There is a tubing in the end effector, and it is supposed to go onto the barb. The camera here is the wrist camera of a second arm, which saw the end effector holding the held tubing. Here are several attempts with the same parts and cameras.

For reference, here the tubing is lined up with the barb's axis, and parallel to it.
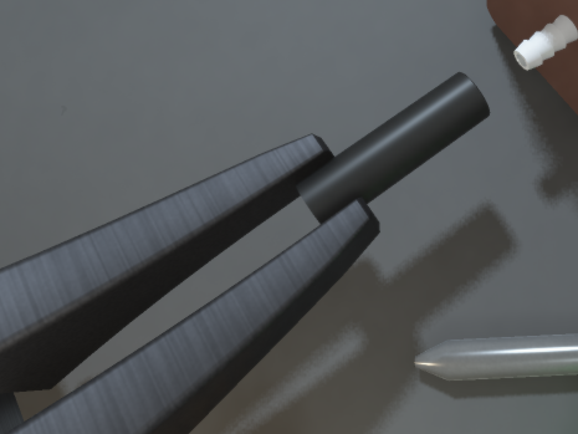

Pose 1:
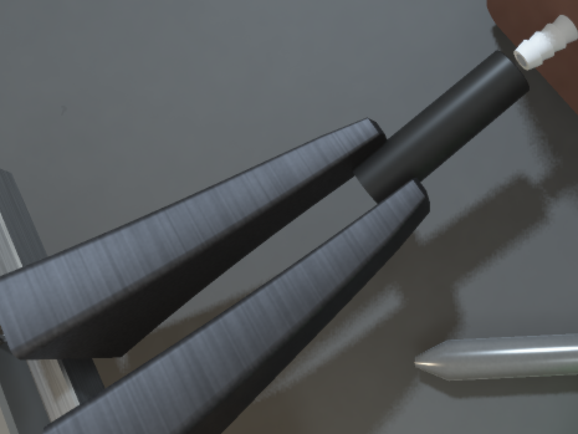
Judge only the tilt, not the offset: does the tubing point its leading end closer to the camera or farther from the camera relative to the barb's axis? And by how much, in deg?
6° closer
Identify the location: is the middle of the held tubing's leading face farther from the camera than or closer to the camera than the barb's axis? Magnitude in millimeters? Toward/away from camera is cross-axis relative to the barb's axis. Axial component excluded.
2 mm farther
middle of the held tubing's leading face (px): (513, 70)
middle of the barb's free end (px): (521, 60)

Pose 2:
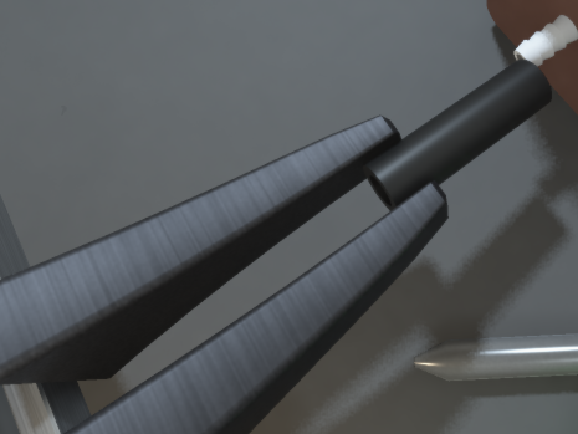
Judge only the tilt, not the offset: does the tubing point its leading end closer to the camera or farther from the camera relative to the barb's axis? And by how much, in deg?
9° farther
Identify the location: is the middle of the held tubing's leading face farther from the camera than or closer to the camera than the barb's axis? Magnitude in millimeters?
2 mm closer
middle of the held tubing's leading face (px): (533, 81)
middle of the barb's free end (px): (521, 60)

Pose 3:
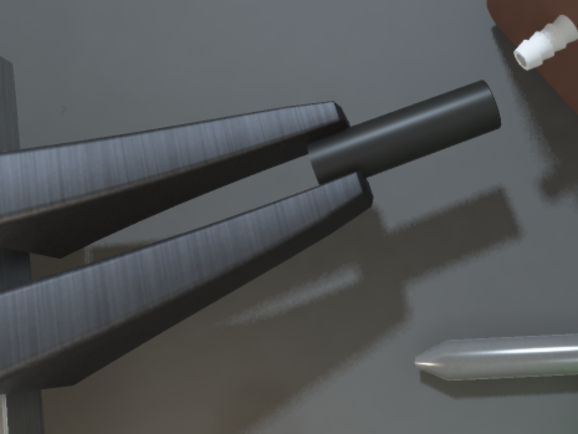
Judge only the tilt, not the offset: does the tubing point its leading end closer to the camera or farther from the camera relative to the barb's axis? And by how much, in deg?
4° closer
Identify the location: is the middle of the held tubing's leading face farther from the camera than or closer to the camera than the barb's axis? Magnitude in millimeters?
6 mm farther
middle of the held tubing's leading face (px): (491, 103)
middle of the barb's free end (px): (521, 60)

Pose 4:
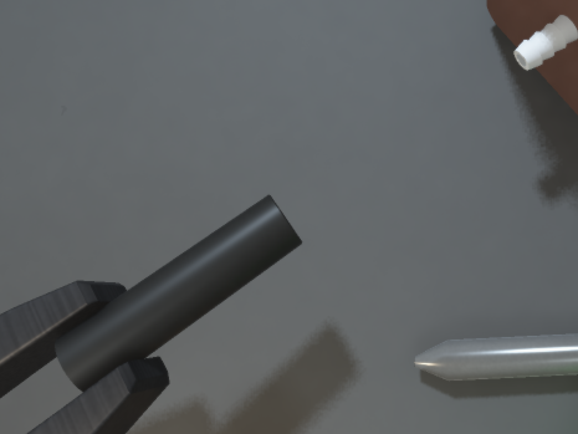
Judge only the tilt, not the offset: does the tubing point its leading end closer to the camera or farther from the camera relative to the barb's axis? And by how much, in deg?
7° farther
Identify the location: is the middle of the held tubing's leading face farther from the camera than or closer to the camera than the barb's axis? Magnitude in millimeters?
1 mm closer
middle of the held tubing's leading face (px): (286, 218)
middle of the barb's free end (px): (521, 60)

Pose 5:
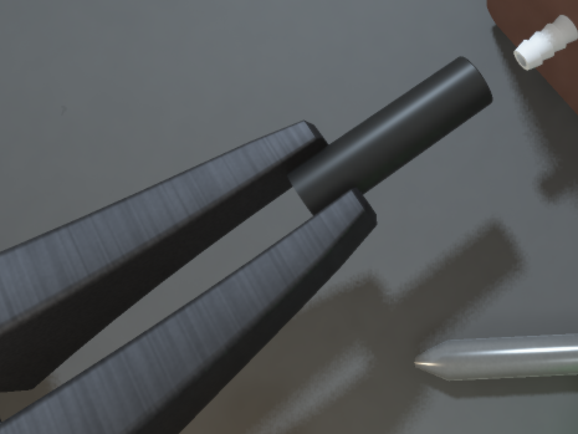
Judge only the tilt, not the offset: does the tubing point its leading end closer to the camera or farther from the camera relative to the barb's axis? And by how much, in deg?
0°
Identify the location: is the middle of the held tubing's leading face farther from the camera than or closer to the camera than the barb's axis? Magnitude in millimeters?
8 mm closer
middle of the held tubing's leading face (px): (476, 79)
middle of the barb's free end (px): (521, 60)

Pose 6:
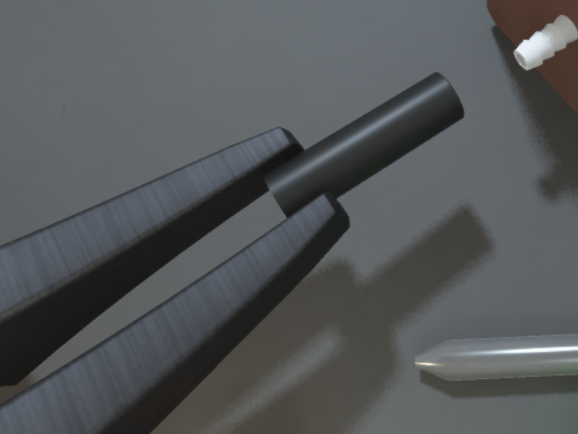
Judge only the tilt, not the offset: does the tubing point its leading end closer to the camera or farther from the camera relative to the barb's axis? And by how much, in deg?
3° farther
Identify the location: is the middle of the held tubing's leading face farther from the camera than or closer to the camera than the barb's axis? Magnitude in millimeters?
1 mm farther
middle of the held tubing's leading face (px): (449, 94)
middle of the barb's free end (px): (521, 60)

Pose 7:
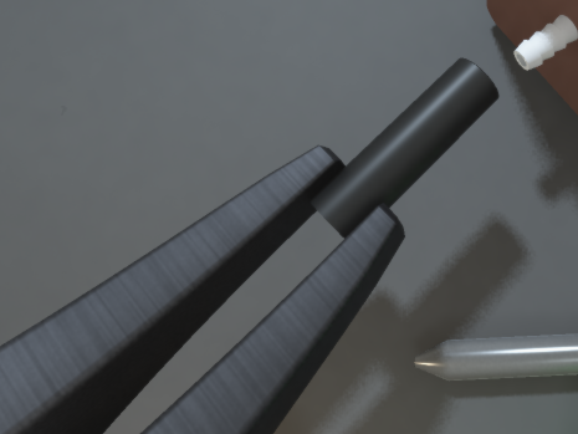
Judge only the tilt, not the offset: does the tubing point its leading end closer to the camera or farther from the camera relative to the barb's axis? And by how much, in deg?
3° farther
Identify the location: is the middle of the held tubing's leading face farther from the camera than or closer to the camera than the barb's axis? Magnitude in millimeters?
7 mm closer
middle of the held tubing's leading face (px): (478, 78)
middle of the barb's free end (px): (521, 60)
